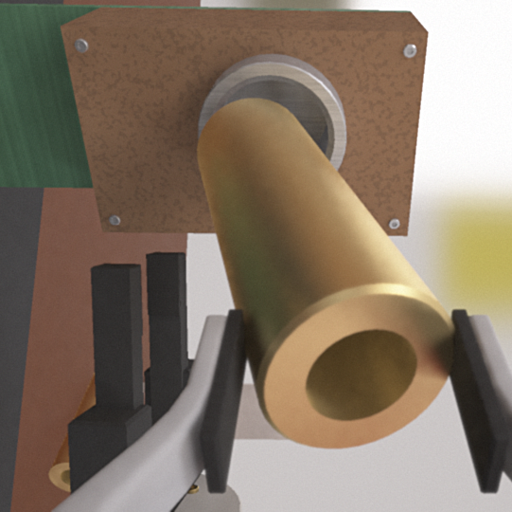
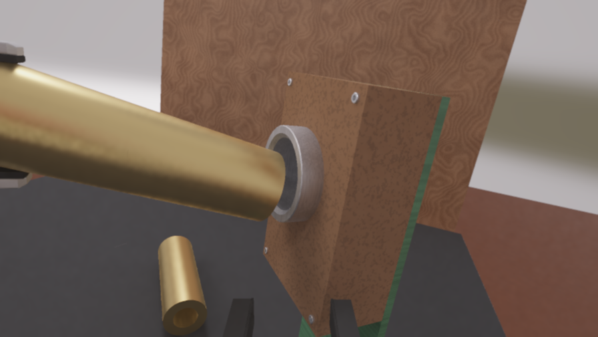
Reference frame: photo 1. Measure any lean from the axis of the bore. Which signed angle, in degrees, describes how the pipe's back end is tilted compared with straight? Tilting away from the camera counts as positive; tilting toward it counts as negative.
-5°

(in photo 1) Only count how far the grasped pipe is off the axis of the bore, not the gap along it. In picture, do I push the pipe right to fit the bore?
Yes

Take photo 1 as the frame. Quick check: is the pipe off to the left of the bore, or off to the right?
It's off to the left.

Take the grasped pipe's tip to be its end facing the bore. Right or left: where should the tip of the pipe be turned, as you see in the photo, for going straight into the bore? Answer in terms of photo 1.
right

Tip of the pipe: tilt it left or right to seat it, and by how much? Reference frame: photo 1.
Right by 15°

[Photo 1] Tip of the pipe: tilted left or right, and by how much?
Left by 15°

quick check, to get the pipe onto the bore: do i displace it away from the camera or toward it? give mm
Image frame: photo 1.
toward the camera, 3 mm

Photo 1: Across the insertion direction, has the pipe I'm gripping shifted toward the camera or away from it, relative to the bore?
It has shifted away from the camera.
